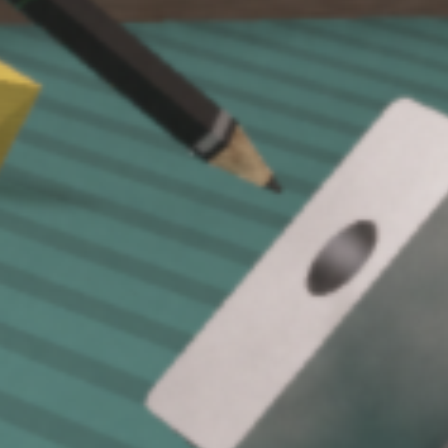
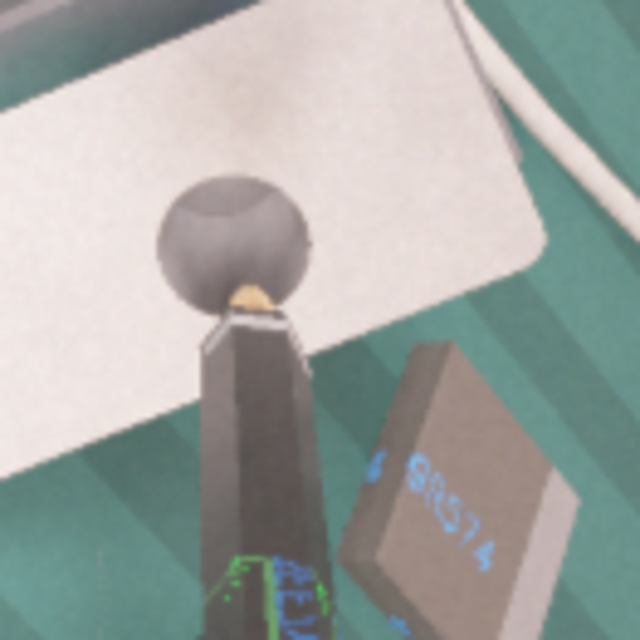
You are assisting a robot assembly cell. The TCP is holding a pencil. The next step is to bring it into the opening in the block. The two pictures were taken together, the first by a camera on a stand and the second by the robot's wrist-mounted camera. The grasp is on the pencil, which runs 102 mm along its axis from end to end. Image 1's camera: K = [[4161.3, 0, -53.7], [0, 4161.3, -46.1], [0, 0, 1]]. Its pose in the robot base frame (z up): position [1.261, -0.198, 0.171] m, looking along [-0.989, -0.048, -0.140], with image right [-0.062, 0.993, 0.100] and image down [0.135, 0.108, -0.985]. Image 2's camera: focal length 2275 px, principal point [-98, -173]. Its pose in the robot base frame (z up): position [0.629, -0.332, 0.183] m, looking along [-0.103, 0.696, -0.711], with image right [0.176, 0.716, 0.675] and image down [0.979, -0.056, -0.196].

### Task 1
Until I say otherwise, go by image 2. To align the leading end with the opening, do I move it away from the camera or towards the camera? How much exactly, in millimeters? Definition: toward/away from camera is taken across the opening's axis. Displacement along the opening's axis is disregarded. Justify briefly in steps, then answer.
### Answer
Image 2: leading end at [249, 285], opening at [233, 247]
Image 1: leading end at [280, 191], opening at [341, 257]
Let g be the gap along the axis, d the offset away from image 2's camera, and s the offset to the right in image 2
s ≈ 0.8 mm
In image 2 it looks 3.4 mm out along the axis: 0.39 g + 0.92 d = 3.4
In image 1 it looks 13.3 mm out along the axis: 0.89 g - 0.44 d - 0.07 s = 13.3
Solving: g = 13.9 mm, d = -2.2 mm
So: away, 2.2 mm
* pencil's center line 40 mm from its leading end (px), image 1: [86, 31]
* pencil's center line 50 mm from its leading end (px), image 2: [268, 601]
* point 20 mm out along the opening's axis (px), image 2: [249, 340]
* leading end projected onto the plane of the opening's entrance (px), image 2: [238, 224]
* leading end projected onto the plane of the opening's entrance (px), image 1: [342, 248]
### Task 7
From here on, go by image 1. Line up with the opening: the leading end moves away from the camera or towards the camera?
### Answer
towards
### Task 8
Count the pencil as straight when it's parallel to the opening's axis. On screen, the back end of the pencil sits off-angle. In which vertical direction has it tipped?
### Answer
Down
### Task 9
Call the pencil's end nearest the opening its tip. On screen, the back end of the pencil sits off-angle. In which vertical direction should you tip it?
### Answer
Up
